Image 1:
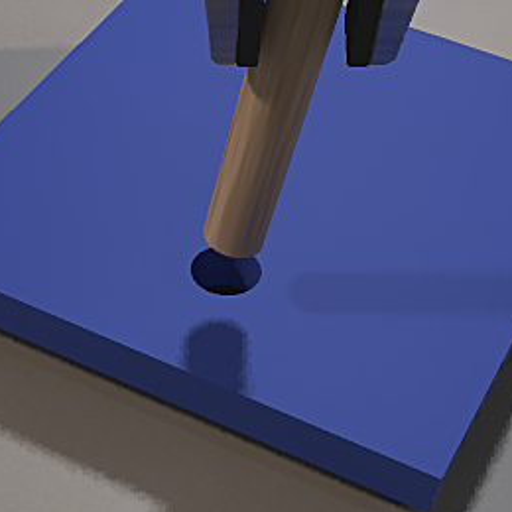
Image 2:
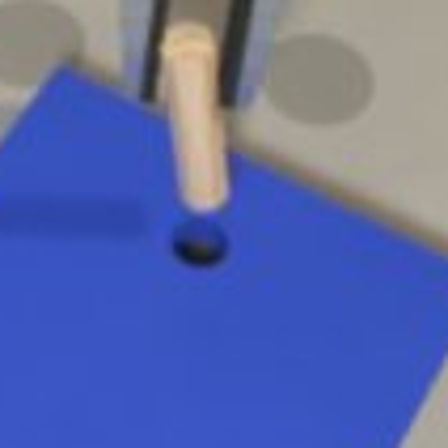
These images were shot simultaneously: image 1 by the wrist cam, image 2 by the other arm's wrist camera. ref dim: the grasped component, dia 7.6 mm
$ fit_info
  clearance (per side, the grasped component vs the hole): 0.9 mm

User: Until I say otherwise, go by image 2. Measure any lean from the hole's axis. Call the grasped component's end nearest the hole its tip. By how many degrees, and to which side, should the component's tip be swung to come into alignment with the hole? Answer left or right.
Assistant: 9.0 degrees, left
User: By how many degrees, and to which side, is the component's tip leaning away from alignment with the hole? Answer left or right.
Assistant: 9.0 degrees, right
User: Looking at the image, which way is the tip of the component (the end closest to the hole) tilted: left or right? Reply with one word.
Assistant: right
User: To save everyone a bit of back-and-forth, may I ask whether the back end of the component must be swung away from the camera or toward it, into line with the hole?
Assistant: Away
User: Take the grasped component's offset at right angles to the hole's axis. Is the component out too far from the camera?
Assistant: Yes
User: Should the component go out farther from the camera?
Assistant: No
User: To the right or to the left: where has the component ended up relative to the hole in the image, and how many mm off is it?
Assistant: To the left, 0.7 mm
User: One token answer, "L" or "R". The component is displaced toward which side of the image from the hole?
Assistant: L
